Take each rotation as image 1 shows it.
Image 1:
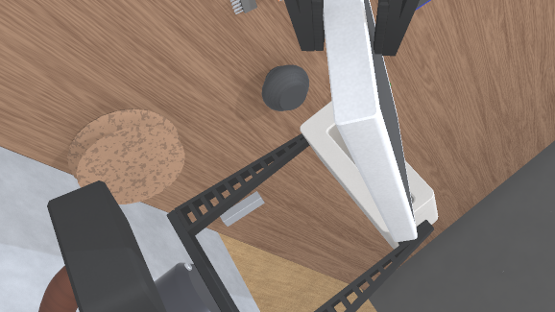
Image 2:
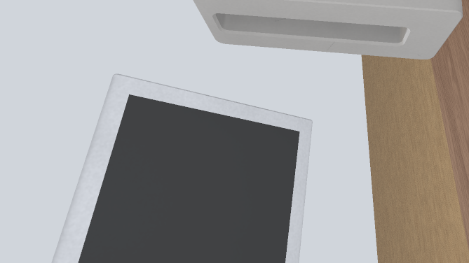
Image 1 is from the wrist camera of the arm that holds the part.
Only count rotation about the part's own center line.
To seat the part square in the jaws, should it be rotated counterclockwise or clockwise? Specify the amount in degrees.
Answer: 10° clockwise
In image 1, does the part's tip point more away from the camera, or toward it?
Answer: Away
